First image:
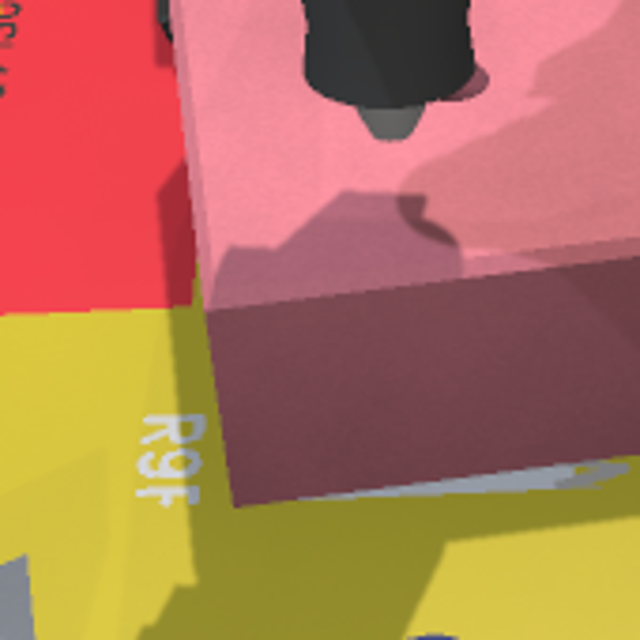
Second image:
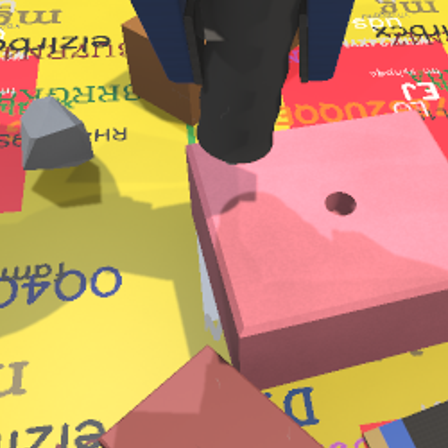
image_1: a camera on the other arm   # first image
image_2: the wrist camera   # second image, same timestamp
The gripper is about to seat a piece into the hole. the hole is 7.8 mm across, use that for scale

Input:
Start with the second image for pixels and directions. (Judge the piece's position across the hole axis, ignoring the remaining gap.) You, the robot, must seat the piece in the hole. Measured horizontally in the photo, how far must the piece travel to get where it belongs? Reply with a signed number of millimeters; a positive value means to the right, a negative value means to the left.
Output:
+26.4 mm
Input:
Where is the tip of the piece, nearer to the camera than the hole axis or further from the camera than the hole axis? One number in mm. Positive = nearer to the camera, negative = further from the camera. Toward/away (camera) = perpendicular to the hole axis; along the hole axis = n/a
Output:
-0.5
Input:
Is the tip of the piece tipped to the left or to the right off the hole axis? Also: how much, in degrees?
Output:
left, 7 deg
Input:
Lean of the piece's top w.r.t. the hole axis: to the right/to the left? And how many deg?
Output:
right, 7 deg
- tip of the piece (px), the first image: (391, 131)
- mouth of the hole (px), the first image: (454, 81)
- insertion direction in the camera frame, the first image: [0.04, 0.72, 0.69]
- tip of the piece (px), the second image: (231, 158)
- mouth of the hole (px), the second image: (340, 203)
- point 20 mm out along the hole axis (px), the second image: (350, 143)
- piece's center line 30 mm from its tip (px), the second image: (248, 50)
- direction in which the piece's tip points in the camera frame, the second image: [-0.21, 0.61, 0.76]
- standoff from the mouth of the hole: 12.1 mm
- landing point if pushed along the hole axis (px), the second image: (232, 194)
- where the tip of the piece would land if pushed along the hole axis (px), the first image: (399, 227)
